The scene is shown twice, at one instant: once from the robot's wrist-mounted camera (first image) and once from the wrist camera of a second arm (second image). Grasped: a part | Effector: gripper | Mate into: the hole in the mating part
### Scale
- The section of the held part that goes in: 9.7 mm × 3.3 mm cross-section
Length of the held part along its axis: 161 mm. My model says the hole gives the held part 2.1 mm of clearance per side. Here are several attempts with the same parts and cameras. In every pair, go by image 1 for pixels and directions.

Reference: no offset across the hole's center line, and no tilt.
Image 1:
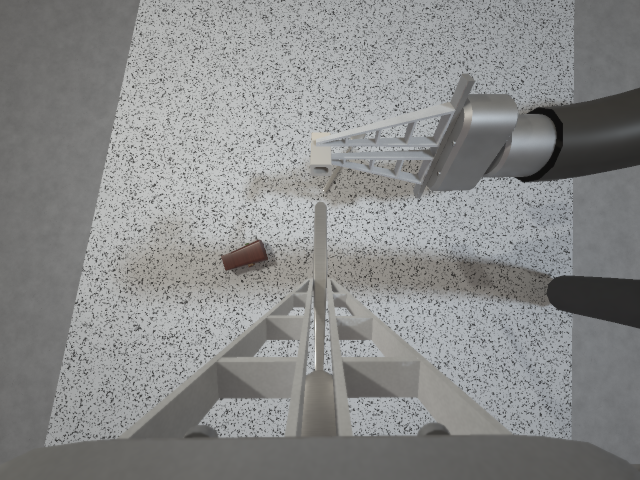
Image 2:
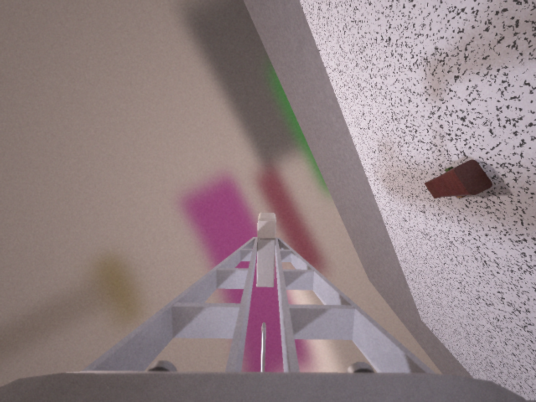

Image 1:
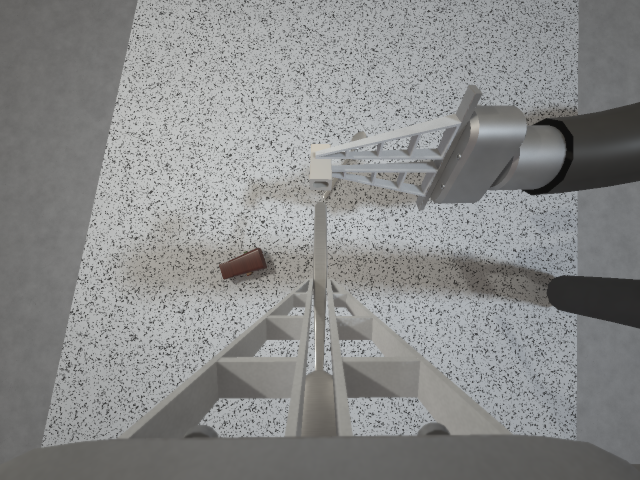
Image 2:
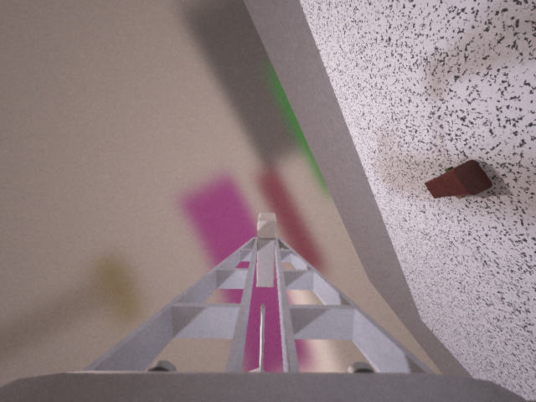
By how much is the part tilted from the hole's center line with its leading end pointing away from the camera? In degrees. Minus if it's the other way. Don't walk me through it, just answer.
0
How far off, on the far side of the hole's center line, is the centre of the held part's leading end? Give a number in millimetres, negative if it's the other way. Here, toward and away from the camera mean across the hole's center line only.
-1.2
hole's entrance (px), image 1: [320, 184]
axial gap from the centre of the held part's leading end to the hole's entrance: 22.5 mm
